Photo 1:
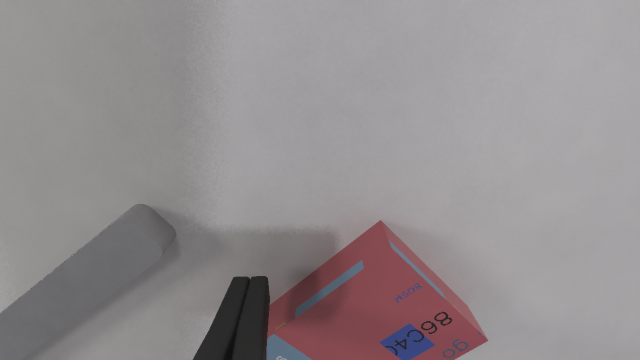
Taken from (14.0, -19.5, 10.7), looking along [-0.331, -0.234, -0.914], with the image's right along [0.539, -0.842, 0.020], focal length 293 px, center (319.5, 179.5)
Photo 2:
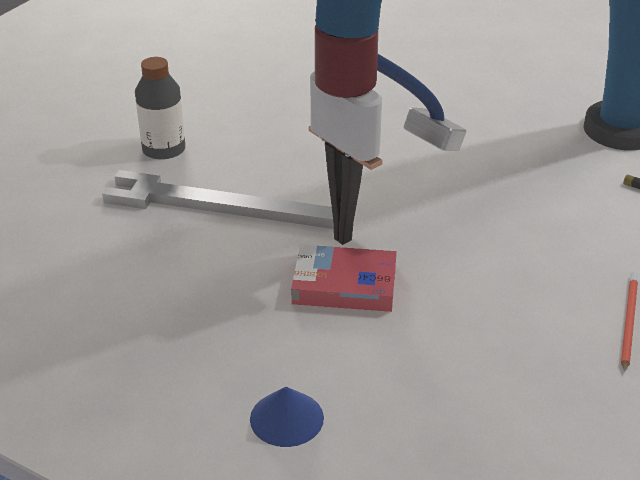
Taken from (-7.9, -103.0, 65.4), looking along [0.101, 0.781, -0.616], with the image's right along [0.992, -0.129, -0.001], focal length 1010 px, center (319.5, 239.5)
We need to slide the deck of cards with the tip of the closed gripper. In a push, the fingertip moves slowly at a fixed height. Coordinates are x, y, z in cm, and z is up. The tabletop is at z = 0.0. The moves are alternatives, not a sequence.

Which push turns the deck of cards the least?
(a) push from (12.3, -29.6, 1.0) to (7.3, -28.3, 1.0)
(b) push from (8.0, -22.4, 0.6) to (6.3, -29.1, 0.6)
(a)

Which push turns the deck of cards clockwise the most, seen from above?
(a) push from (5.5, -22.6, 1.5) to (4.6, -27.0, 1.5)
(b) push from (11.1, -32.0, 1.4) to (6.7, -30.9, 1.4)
(b)

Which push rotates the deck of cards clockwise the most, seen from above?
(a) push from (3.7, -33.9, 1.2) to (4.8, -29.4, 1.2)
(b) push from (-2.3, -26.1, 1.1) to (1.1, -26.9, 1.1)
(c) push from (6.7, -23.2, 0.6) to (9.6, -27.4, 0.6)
(c)

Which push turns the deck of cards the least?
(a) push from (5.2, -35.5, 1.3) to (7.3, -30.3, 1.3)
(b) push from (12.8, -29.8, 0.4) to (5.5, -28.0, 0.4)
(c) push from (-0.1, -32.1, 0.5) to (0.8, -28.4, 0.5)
(b)

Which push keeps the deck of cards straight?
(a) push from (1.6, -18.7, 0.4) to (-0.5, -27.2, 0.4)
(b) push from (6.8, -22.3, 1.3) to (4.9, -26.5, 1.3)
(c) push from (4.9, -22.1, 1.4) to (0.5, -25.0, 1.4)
(b)
